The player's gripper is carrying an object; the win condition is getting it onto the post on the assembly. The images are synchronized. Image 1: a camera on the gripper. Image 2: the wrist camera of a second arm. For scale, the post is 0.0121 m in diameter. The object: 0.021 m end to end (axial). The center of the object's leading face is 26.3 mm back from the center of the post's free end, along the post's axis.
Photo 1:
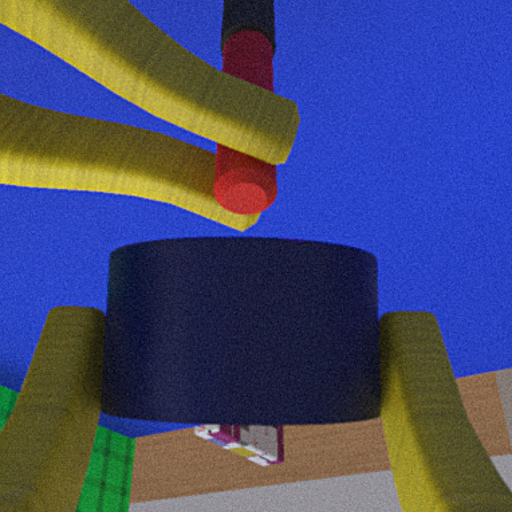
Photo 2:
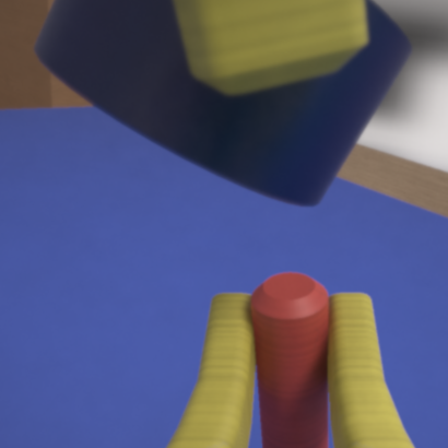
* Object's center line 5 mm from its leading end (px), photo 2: (208, 91)
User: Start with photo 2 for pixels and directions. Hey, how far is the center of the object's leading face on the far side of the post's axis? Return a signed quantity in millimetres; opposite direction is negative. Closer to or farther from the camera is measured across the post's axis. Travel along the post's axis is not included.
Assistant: -2.3
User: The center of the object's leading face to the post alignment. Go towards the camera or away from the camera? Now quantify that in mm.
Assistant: 2.3 mm away
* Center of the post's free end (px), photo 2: (289, 285)
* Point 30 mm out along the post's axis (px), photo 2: (281, 89)
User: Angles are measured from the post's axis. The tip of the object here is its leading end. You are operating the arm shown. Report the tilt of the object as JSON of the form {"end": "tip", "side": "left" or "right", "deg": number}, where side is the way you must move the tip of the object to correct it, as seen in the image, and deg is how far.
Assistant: {"end": "tip", "side": "right", "deg": 33}
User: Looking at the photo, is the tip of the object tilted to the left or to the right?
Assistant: To the left.
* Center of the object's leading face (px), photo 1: (243, 259)
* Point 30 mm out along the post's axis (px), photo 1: (243, 329)
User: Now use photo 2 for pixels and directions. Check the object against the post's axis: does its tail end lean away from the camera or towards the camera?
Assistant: Away
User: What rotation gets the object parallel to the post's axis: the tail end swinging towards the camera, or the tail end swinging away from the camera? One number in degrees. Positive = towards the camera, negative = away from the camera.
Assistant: 7
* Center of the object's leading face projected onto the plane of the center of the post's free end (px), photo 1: (245, 147)
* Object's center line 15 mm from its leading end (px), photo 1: (241, 364)
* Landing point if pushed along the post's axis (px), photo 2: (210, 300)
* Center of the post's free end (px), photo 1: (245, 199)
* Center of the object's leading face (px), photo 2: (189, 126)
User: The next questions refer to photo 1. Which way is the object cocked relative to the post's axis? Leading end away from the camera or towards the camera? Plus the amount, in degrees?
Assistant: 34 degrees towards
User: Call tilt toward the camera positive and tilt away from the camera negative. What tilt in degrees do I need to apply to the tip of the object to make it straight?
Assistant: -34°
